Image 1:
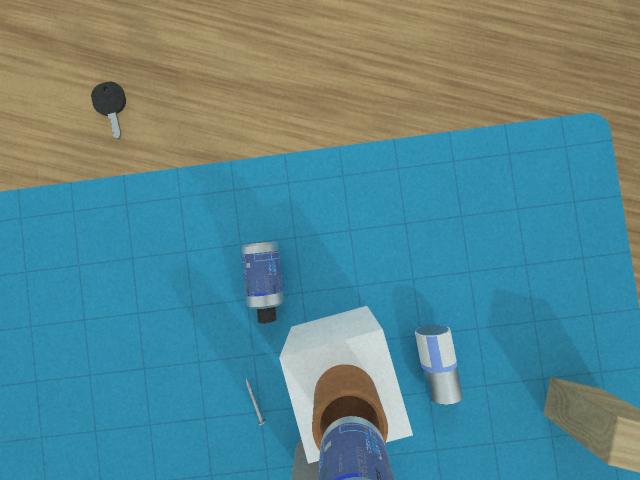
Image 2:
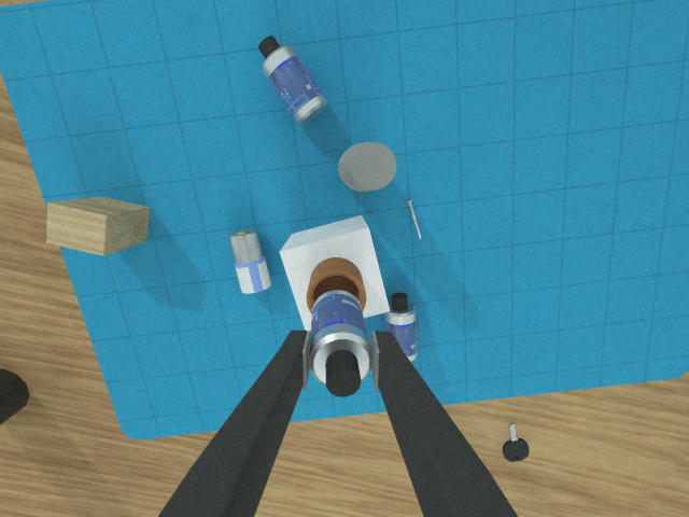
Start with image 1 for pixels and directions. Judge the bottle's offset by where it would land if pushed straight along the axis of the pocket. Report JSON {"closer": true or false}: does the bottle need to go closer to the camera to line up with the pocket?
{"closer": false}
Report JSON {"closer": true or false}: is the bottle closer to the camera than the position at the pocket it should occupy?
{"closer": true}
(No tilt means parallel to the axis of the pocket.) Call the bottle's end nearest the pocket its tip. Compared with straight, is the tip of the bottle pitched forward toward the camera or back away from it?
The tip is pitched back away from the camera.
